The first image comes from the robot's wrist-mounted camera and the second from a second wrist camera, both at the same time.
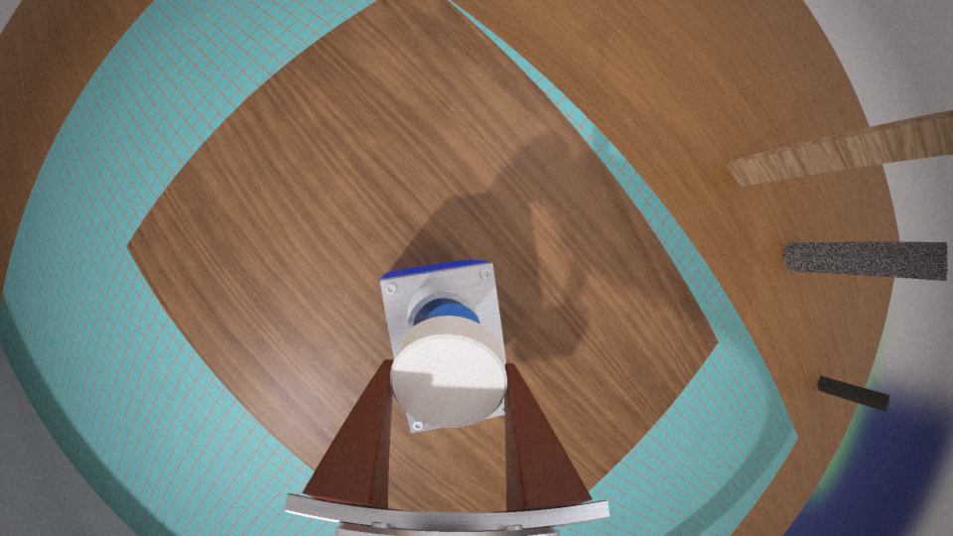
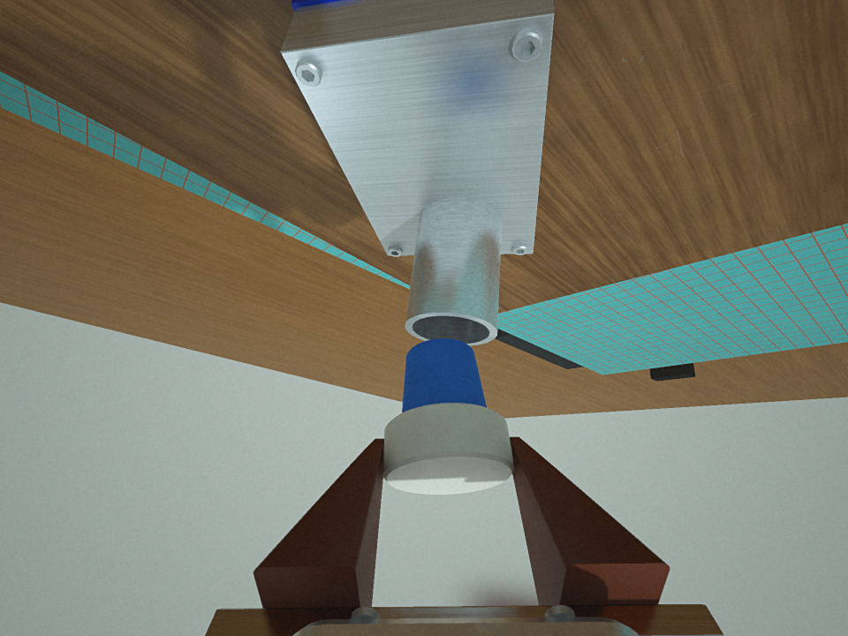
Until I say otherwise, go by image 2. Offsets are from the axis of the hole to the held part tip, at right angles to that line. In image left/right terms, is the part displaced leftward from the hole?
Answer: Yes

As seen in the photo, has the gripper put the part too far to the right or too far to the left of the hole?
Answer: It has put it too far to the left.

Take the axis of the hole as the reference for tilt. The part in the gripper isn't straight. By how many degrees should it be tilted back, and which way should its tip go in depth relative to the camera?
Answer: 15°, tip toward the camera

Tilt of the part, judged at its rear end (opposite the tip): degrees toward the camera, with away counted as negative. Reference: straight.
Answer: 15°

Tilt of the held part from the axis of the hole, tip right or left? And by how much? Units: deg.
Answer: left, 8°

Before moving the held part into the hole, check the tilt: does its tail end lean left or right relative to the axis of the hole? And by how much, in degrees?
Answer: right, 8°

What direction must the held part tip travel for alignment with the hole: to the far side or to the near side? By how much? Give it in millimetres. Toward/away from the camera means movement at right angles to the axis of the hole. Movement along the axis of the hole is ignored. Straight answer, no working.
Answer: near side, 1.6 mm

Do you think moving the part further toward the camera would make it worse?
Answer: No
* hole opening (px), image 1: (443, 328)
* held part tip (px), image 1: (452, 329)
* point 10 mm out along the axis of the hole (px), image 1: (446, 333)
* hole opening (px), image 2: (450, 331)
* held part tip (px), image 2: (440, 358)
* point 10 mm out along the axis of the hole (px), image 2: (448, 357)
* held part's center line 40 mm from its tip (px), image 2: (448, 474)
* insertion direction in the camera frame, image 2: [0.11, -0.92, 0.38]
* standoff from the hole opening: 9.8 mm
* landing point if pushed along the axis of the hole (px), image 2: (442, 331)
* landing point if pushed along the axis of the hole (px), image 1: (450, 324)
